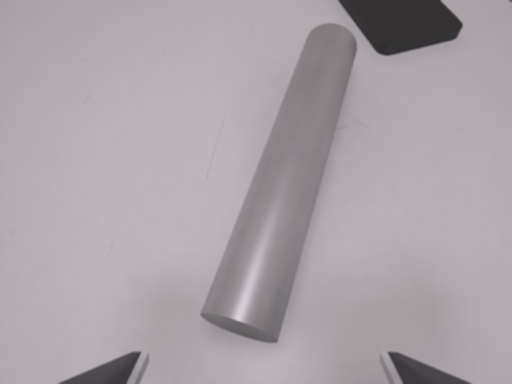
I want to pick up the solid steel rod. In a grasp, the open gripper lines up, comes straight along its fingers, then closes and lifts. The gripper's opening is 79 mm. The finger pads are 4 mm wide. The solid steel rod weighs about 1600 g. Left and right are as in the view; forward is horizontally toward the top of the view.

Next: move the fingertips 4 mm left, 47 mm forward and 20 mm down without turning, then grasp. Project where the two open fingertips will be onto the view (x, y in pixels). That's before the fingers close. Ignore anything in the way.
(168, 249) and (342, 249)

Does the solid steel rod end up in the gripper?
No.
